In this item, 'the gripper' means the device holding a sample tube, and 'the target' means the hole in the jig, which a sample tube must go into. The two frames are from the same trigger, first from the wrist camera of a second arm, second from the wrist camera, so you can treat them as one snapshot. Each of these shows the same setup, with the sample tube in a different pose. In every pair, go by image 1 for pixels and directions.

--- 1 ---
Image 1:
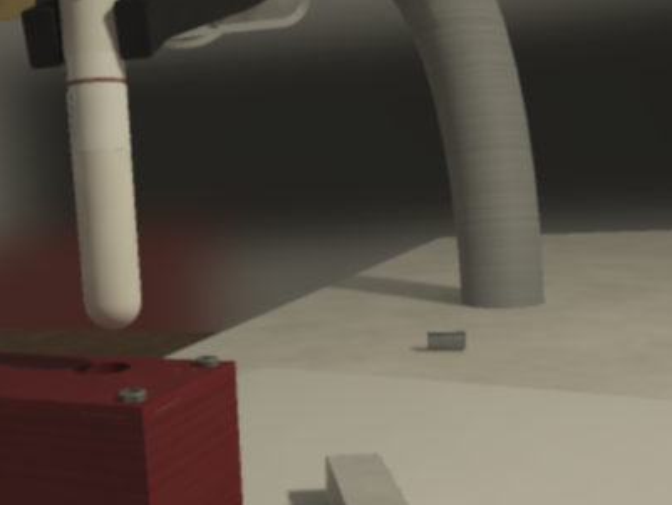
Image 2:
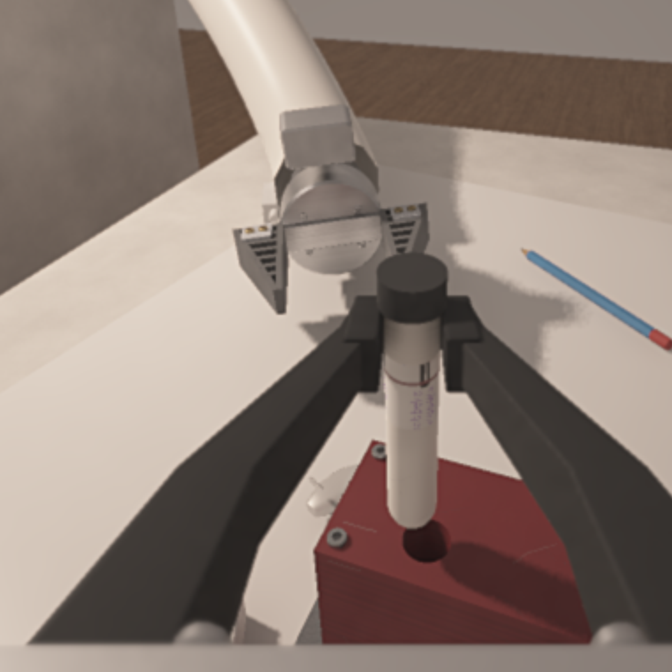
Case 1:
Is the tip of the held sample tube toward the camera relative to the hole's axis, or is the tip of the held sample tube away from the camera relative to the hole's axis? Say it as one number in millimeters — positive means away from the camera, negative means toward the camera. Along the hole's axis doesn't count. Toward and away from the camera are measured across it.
-1

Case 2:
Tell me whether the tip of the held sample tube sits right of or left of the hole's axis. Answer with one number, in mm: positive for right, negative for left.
4
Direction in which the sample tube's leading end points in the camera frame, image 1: [0.06, 0.98, 0.20]

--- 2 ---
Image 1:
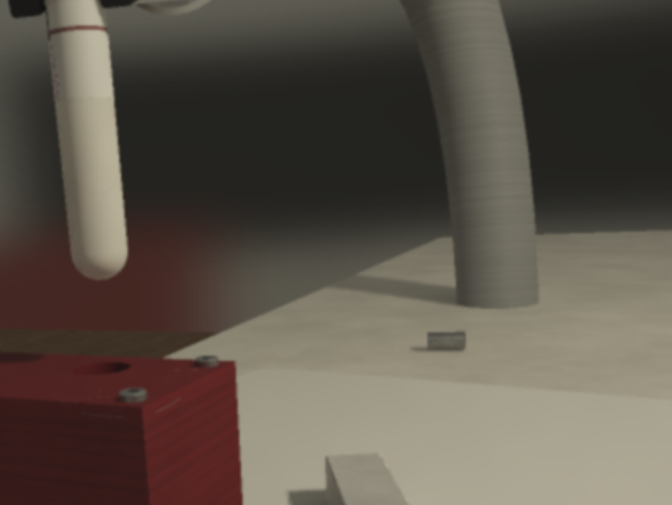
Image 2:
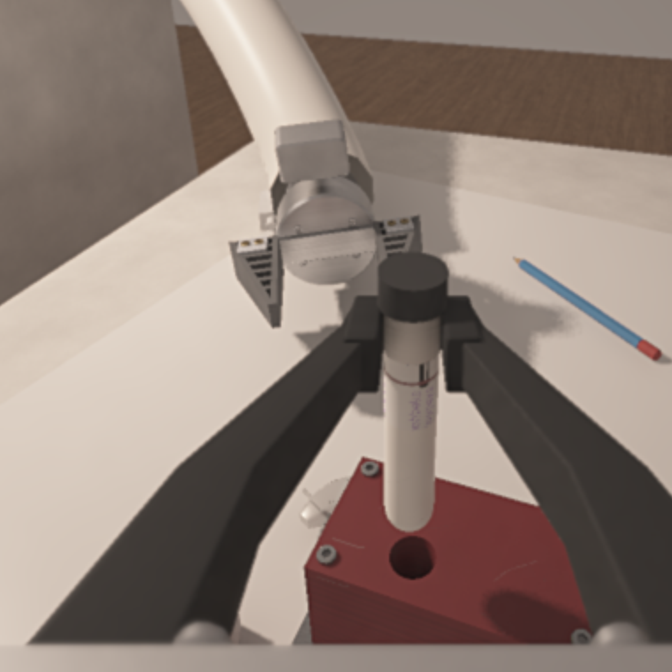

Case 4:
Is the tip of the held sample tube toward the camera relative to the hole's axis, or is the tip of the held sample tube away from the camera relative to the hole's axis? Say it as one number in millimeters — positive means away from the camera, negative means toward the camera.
4

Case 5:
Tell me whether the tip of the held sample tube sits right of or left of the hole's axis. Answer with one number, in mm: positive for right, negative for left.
2
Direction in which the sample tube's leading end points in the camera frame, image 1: [0.08, 0.97, 0.23]

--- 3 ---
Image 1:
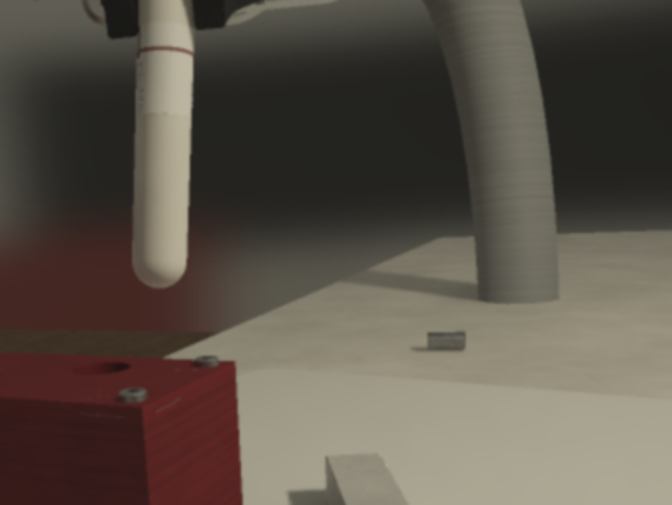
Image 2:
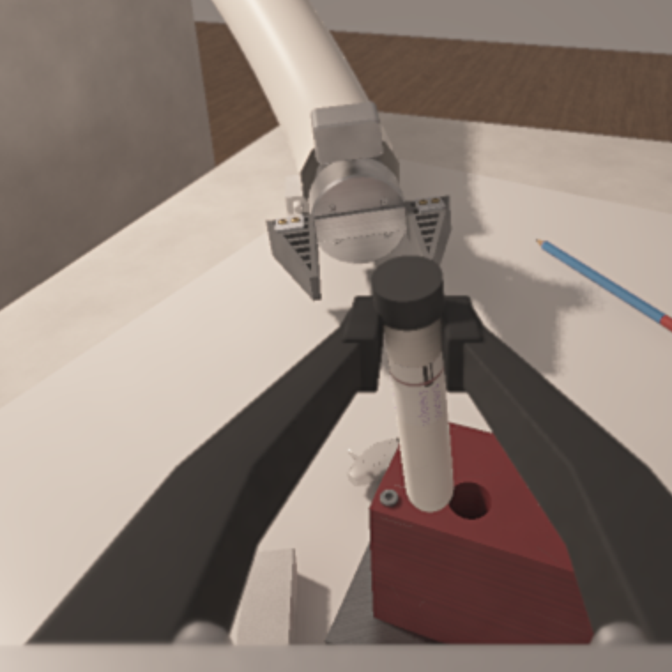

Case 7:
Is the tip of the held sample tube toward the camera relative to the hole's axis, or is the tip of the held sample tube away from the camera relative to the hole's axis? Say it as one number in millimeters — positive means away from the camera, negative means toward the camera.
11

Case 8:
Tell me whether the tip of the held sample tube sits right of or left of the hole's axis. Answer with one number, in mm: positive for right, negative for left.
17
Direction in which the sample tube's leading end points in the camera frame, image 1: [-0.03, 0.99, 0.15]
